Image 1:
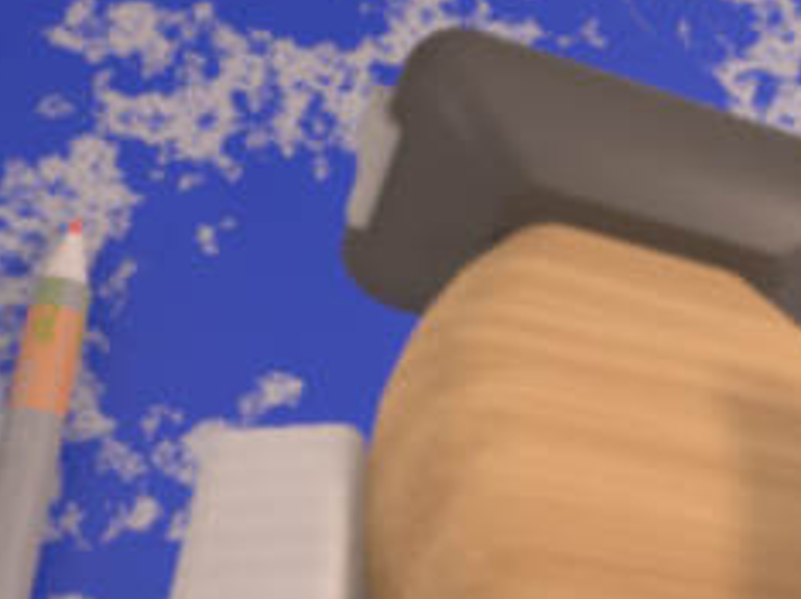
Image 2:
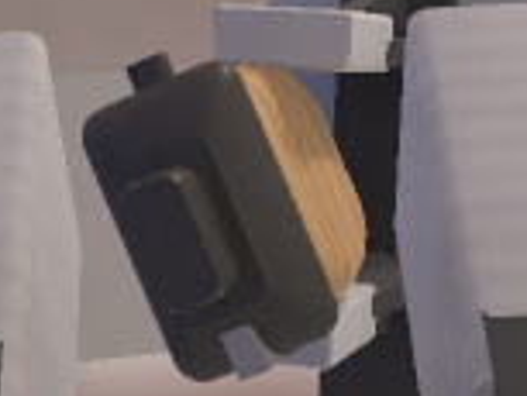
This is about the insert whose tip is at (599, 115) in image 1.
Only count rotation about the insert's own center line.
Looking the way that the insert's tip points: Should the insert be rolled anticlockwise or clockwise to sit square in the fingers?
anticlockwise
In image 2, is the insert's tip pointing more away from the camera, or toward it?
toward
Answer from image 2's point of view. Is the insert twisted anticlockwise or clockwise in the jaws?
anticlockwise
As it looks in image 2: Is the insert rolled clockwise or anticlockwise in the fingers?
anticlockwise
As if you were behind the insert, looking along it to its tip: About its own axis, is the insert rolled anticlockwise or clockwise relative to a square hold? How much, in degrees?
26 deg clockwise
